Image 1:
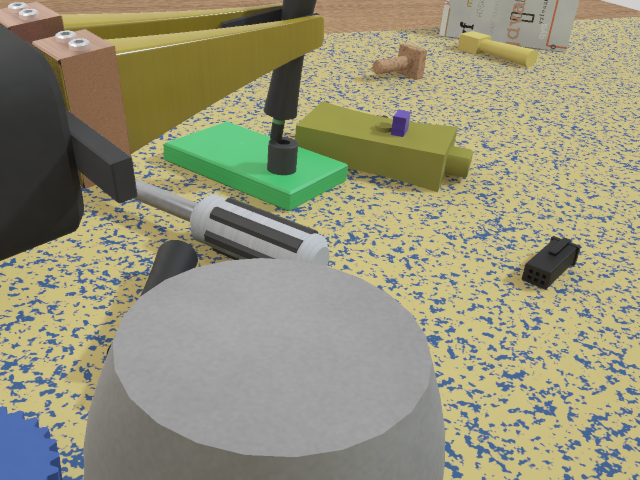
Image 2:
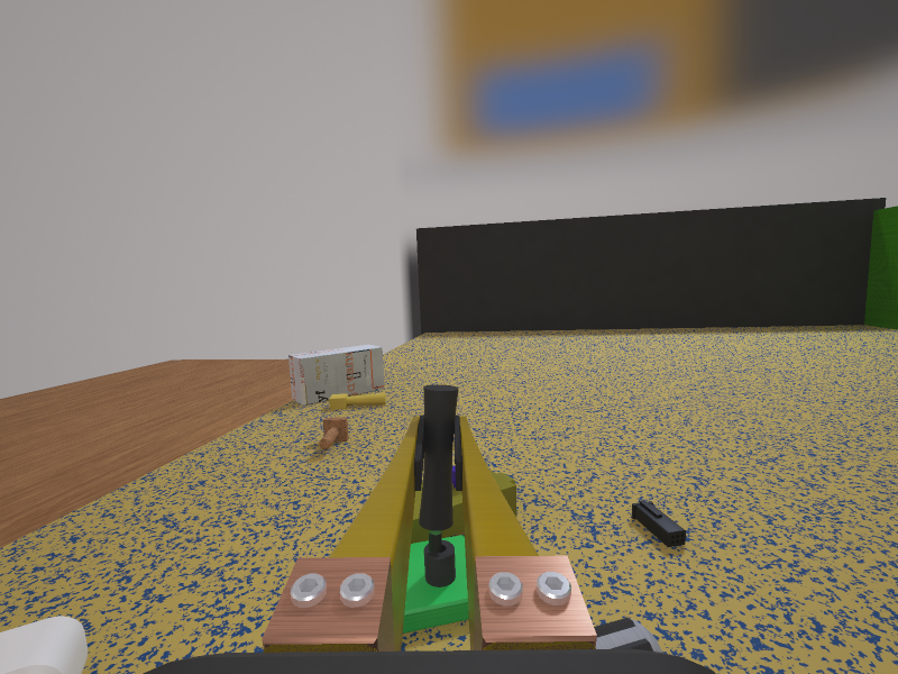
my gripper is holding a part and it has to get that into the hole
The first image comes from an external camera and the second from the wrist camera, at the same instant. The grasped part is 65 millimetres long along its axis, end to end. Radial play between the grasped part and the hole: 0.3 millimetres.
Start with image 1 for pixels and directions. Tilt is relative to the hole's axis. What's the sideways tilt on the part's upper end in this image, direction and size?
Right, 6°

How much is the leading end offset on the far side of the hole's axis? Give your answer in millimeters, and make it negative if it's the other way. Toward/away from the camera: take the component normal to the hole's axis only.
-0.7

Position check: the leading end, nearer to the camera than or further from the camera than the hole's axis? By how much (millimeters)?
nearer, 0.7 mm

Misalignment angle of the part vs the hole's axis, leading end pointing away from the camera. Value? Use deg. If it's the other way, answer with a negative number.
1
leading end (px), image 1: [275, 138]
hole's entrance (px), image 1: [283, 142]
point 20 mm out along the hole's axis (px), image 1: [286, 95]
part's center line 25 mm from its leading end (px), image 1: [285, 81]
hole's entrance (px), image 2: [439, 548]
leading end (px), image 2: [434, 549]
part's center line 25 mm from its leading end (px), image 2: [437, 488]
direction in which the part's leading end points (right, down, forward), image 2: [-0.04, 1.00, 0.06]
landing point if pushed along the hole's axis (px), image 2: [435, 553]
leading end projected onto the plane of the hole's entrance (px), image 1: [275, 142]
